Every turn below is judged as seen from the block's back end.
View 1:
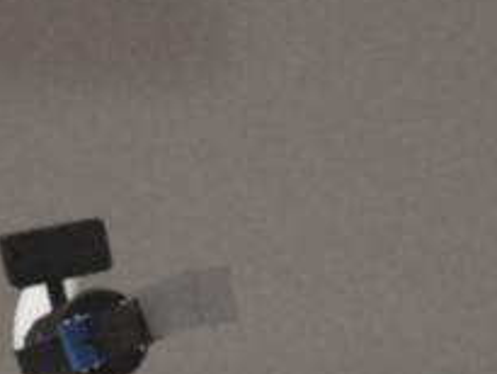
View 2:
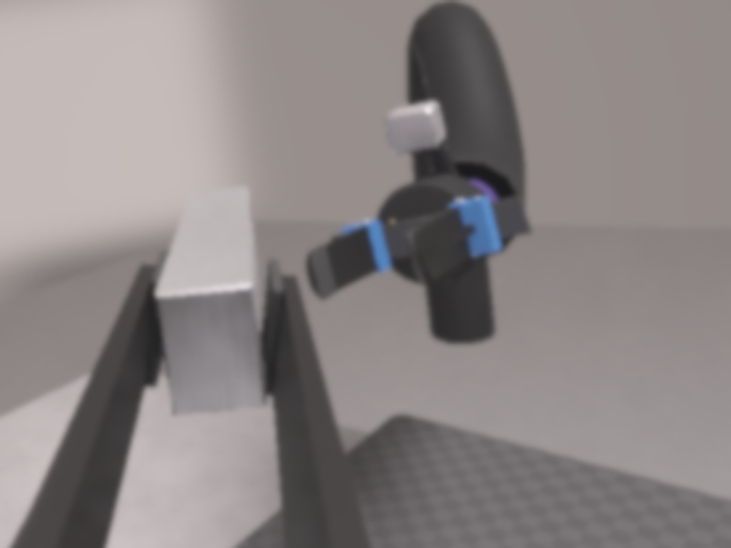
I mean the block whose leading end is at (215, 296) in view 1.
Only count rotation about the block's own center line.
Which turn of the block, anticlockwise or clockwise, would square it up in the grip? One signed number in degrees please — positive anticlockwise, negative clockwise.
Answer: -11.1

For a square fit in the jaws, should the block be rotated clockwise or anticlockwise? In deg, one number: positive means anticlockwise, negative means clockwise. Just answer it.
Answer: -11.1
